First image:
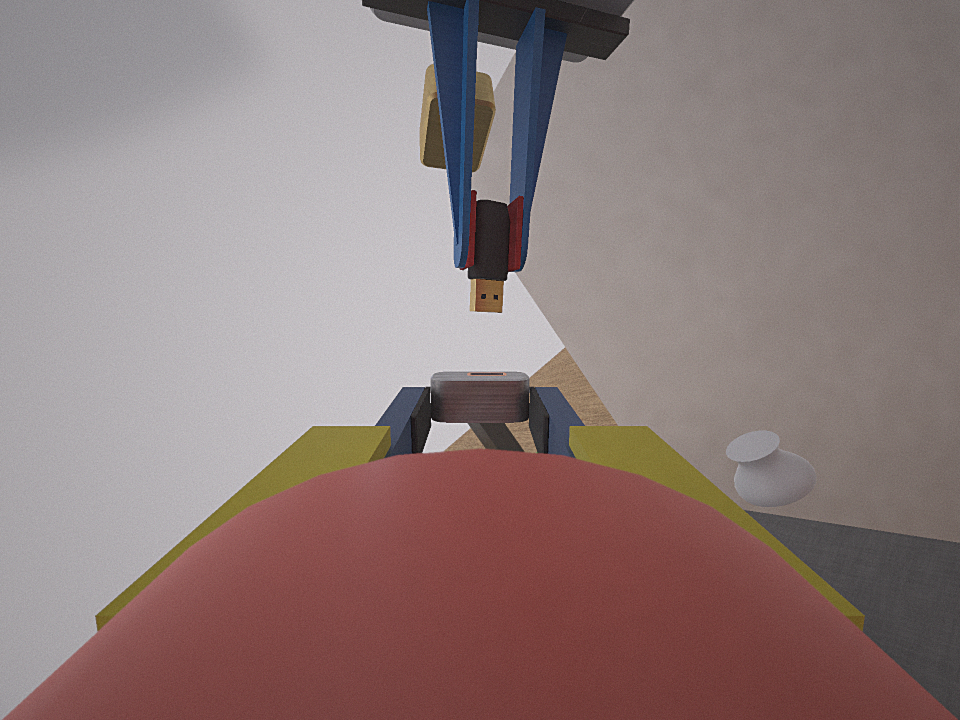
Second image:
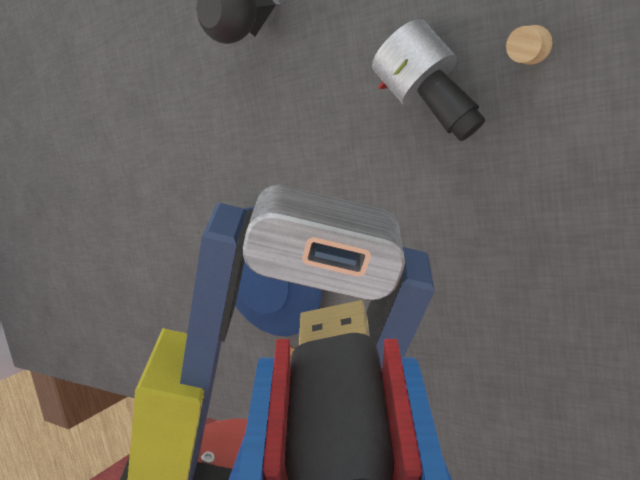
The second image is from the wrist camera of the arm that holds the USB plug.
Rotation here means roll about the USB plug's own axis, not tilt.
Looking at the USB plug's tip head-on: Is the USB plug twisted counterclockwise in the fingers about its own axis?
no

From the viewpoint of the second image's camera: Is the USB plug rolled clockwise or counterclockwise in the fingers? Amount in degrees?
counterclockwise, 15°

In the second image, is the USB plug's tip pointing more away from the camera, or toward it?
away

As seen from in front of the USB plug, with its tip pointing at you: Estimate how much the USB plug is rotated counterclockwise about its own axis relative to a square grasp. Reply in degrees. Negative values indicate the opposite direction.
-15

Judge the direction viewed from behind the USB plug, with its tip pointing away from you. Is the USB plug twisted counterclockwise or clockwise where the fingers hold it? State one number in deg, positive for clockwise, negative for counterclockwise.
-15
